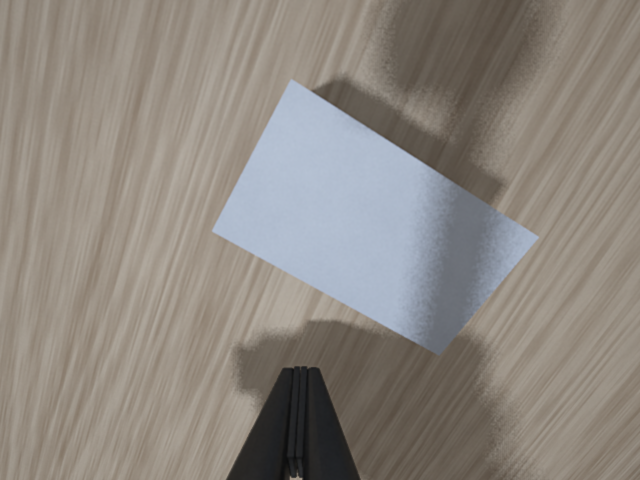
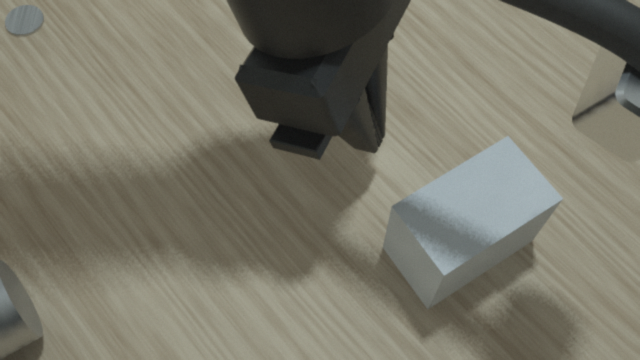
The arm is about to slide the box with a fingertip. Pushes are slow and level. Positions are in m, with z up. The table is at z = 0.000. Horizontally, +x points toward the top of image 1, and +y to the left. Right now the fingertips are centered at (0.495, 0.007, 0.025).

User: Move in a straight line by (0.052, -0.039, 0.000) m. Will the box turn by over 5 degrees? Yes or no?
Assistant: Yes

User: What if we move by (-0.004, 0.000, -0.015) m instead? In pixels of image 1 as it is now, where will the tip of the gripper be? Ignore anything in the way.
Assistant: (304, 356)

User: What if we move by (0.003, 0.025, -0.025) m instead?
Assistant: (243, 325)

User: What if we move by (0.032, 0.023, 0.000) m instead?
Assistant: (224, 287)
